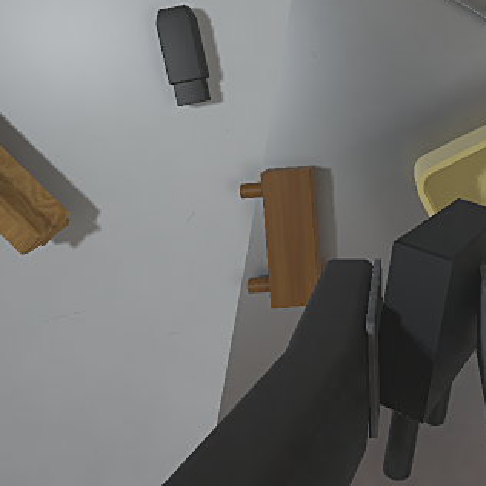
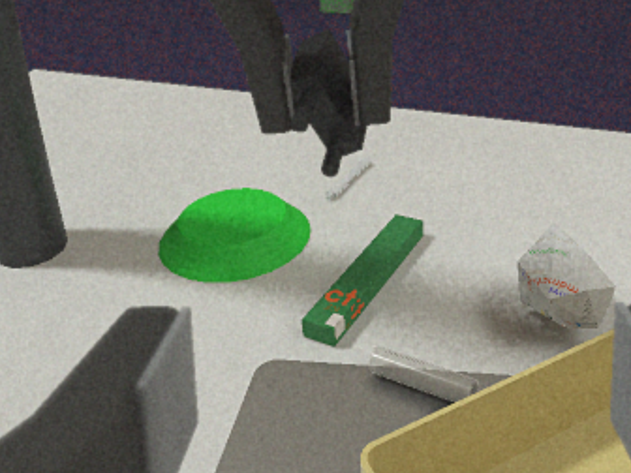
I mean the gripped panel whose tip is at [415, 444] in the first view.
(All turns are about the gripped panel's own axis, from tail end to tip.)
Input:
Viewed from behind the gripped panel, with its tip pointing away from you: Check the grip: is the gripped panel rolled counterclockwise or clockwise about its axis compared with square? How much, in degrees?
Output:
Clockwise, 24°
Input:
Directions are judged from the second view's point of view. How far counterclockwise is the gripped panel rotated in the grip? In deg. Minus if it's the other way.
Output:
24
